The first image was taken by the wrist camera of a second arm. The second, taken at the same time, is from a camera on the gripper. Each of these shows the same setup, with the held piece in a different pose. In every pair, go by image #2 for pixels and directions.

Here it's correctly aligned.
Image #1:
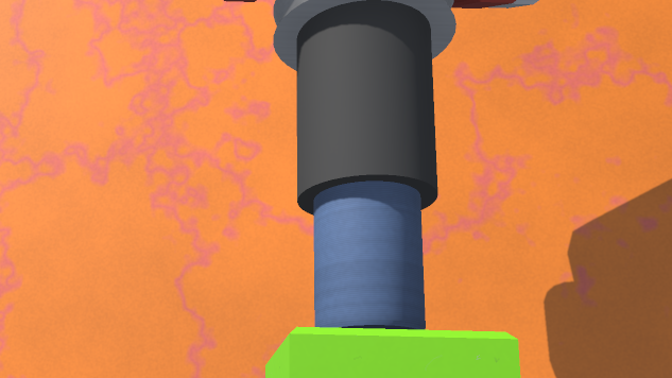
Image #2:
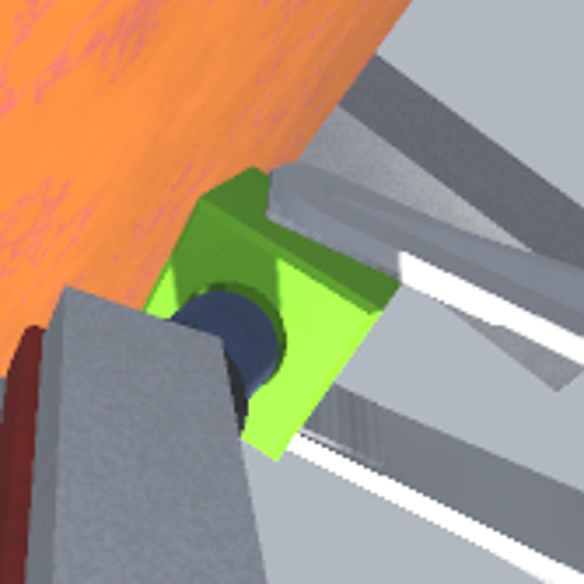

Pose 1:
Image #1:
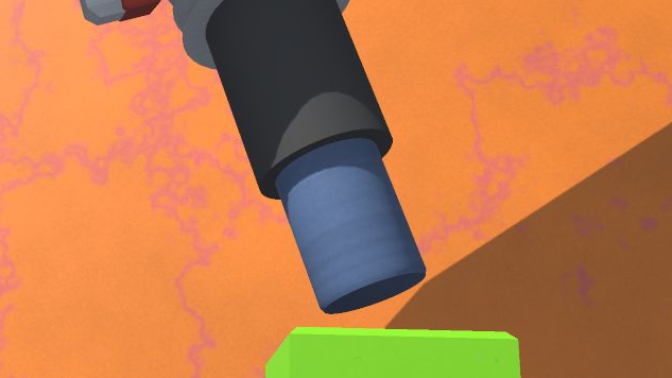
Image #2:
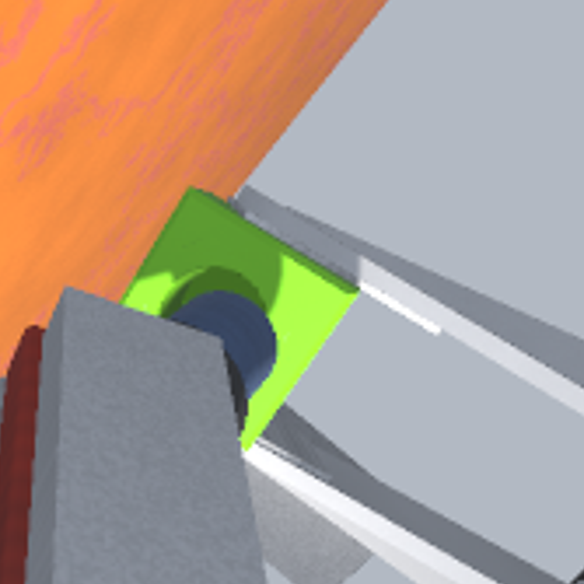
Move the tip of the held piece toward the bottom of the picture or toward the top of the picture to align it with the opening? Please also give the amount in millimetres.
2.2 mm up

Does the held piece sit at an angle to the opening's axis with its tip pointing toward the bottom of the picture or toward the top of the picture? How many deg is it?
14 deg up

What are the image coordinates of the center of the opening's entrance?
(210, 322)

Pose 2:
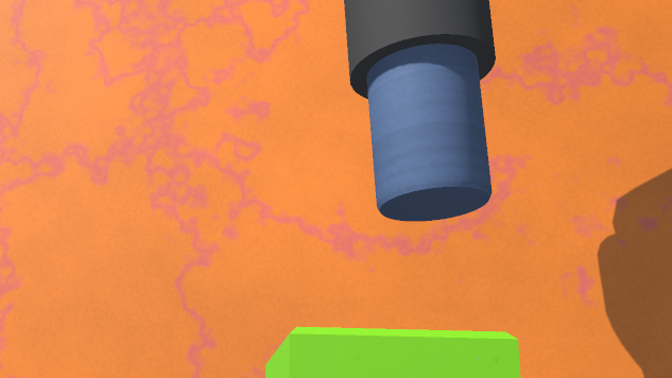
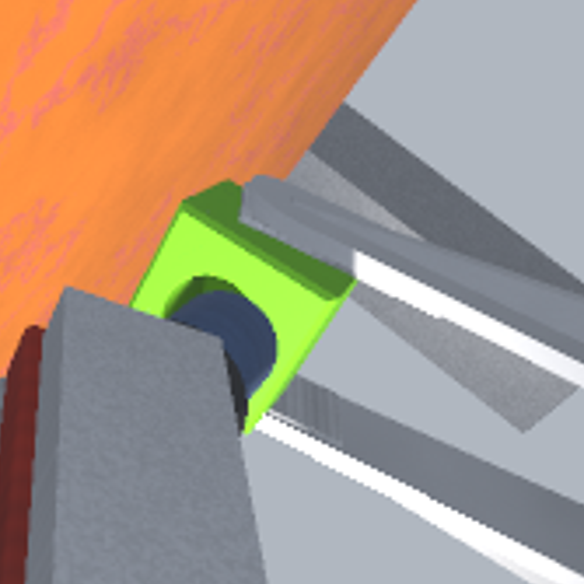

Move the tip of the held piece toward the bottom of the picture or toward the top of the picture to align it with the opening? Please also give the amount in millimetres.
4.6 mm down

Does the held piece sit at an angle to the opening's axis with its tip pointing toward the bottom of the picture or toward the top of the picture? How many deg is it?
3 deg up

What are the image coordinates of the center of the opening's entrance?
(207, 324)

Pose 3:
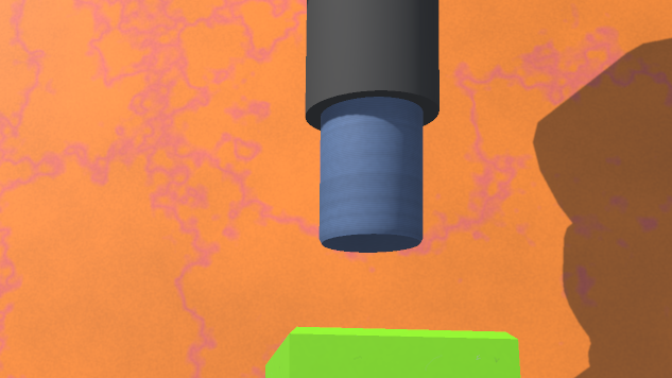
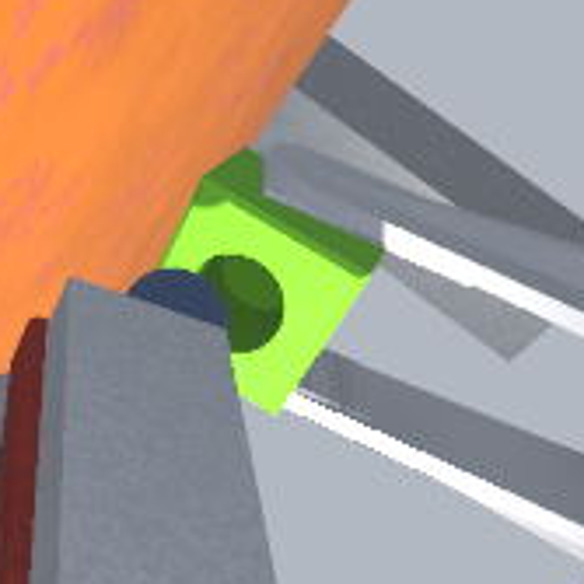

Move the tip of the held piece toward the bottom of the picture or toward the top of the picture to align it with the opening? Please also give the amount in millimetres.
3.5 mm down

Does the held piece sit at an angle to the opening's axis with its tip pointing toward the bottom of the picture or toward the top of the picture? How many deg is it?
2 deg up

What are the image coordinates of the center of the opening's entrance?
(232, 304)
